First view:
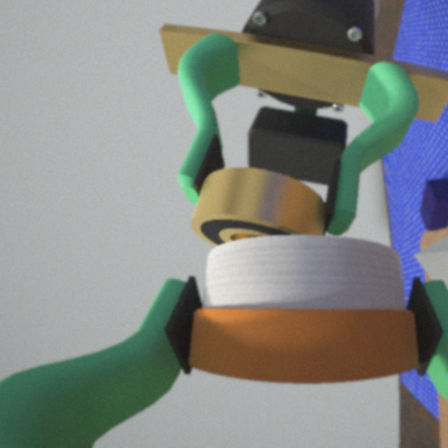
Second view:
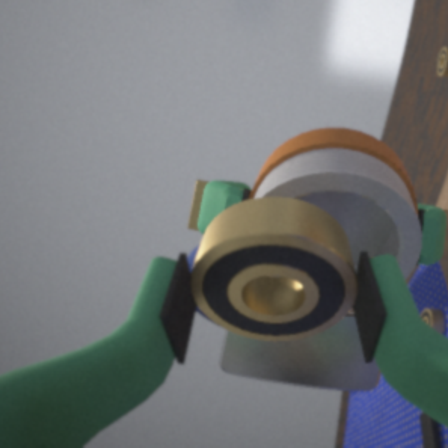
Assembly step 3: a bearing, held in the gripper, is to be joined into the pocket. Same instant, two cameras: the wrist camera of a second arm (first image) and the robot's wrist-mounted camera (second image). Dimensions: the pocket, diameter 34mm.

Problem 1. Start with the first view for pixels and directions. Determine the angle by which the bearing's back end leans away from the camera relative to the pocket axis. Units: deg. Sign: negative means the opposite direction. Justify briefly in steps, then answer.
Leading end at (254, 243)
10 mm back along its center line: (262, 208)
If it were straight, that would be at (257, 208)
The difference has a component of 0.3 px closer to the camera
At about 1.62 px/mm, that's 0.3 / 1.62 = 0.2 mm
Its back end leans asin(0.2 / 10) = 1° that way, so its leading end points farther from the camera
So: -1
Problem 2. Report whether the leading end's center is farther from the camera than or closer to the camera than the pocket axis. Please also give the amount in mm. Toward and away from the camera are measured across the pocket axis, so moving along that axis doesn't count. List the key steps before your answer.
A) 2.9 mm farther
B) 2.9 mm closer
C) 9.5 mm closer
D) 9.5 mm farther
The first view: leading end at (254, 243), pocket at (304, 268)
The second view: leading end at (275, 257), pocket at (330, 252)
Let g be the gap along the axis, d the offset away from the first view's camera, and s the offset to the right in the first view
s ≈ -12.4 mm
In the first view it looks 6.1 mm out along the axis: 0.96 g - 0.26 d - 0.02 s = 6.1
In the second view it looks 1.9 mm out along the axis: 0.64 g - 0.77 d + 0.02 s = 1.9
Solving: g = 6.9 mm, d = 2.9 mm
So: A
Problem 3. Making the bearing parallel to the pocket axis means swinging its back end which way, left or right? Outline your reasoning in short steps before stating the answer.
Leading end at (254, 243)
10 mm back along its center line: (262, 208)
If it were straight, that would be at (257, 208)
The difference has a component of 4.6 px right
At about 3.72 px/mm, that's 4.6 / 3.72 = 1.2 mm
Its back end leans asin(1.2 / 10) = 7° that way, so its leading end points left
So: left
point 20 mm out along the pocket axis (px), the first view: (304, 196)
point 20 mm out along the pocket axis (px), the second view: (327, 312)
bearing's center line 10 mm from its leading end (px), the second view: (273, 288)
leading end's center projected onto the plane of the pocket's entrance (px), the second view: (280, 240)
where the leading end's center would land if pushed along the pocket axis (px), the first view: (252, 268)
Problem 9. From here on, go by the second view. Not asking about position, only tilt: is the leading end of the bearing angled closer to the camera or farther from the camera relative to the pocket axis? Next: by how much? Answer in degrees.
closer, 1°
